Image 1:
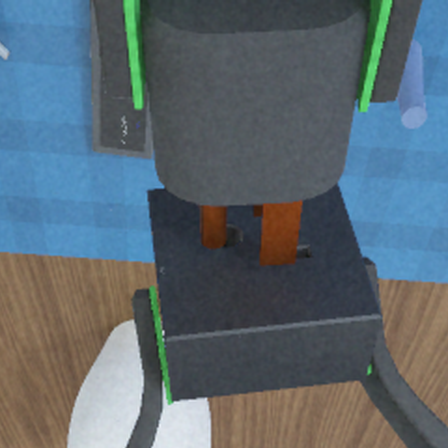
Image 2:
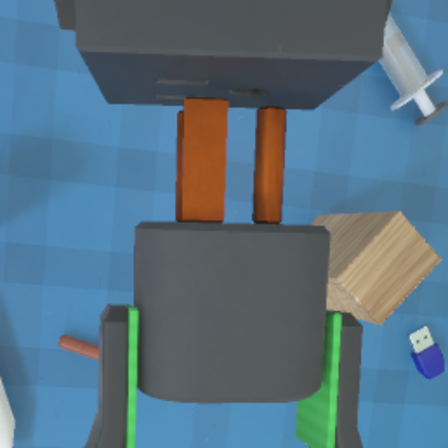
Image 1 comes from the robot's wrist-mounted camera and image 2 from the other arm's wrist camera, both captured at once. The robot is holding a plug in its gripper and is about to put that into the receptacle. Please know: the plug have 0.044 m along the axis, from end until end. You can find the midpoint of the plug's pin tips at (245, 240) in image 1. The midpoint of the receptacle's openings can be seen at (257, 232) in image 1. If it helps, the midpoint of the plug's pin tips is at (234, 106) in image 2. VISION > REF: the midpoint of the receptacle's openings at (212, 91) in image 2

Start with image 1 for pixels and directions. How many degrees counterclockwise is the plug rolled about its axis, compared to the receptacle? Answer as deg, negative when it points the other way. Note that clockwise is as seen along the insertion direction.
-4

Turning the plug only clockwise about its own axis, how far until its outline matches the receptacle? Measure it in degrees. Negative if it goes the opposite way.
-4

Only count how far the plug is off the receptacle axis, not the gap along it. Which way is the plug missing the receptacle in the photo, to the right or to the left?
It's missing it to the left.

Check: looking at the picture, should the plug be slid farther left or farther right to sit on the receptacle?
Farther right

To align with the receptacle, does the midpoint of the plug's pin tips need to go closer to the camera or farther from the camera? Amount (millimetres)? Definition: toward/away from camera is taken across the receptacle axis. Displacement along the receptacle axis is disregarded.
5.5 mm farther
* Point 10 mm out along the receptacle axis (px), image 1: (259, 189)
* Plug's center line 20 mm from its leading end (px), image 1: (248, 144)
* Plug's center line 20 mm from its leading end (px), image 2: (229, 238)
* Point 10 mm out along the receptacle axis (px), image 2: (211, 155)
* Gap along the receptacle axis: 3.0 mm
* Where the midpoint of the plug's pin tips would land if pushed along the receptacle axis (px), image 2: (234, 85)
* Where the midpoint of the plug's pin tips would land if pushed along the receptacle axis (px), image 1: (245, 252)

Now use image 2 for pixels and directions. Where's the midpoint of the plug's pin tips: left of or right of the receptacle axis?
Right
